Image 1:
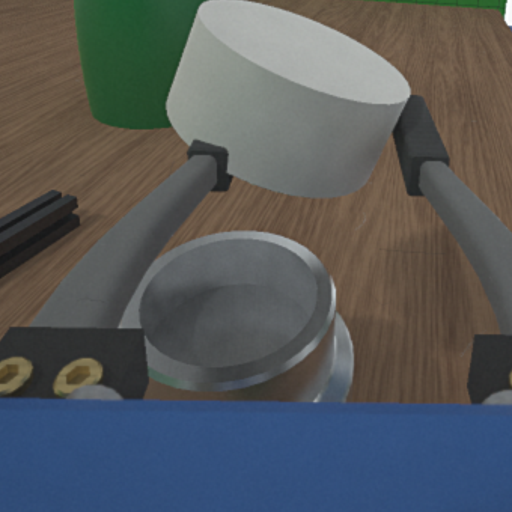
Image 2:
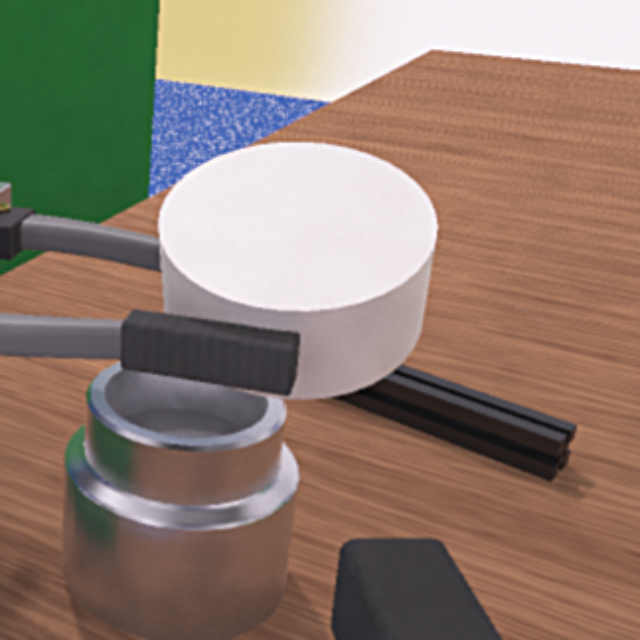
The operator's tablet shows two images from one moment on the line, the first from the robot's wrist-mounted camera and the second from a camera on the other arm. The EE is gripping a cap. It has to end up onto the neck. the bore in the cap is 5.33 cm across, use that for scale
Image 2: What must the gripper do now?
Swing the cap's tail end 4° to the right and 20° away from the viewer, pivoting on its lower end. Shift the cap 23.0 mm to the left and 11.5 mm away from the viewer. Then push it straight on.
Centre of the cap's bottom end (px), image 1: [273, 130]
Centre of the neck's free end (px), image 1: [231, 292]
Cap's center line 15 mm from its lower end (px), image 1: [293, 82]
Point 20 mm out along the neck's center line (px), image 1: [229, 221]
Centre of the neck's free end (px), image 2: [185, 395]
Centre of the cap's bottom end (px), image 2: [290, 307]
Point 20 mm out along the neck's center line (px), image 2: [191, 325]
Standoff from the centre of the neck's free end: 32.2 mm
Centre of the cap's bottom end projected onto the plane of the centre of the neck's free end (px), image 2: [275, 428]
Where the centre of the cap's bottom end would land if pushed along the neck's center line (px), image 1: [273, 231]
